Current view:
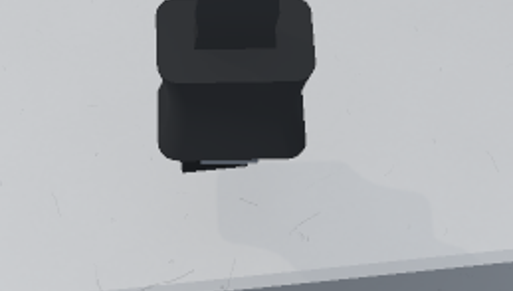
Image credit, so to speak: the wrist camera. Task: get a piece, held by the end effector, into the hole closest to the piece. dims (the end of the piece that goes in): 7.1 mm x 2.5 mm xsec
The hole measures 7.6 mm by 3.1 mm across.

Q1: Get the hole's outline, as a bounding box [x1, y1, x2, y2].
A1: [182, 144, 244, 170]

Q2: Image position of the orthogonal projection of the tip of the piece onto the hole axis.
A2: x=213, y=135

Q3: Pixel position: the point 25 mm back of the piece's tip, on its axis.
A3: x=234, y=38

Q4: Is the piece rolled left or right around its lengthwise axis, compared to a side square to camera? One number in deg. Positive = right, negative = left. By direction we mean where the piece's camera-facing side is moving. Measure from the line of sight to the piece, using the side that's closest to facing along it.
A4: 5

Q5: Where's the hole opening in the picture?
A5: x=213, y=157

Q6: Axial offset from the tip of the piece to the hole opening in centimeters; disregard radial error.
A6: 0.50 cm

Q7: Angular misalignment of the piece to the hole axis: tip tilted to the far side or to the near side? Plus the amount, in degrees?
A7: Far side, 2 degrees

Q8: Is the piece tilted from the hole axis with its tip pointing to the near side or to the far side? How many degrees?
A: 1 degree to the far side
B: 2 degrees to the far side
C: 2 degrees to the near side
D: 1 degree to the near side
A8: B

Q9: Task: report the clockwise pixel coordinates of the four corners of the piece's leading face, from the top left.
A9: x=200, y=147, x=256, y=146, x=257, y=164, x=200, y=165

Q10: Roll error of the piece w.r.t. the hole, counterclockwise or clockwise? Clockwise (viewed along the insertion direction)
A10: Clockwise

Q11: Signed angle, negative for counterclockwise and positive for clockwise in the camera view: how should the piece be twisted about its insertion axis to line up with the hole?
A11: -5°

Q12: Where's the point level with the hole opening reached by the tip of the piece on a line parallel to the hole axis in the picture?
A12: x=228, y=177

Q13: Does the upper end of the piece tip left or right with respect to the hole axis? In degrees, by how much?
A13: Right, 1 degree

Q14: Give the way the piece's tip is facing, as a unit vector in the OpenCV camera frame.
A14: [0.00, 0.57, 0.82]

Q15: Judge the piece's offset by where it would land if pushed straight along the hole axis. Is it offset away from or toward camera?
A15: Toward

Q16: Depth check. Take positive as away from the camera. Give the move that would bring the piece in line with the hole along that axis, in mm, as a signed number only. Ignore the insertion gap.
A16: +3.1

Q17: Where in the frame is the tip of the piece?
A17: x=228, y=155
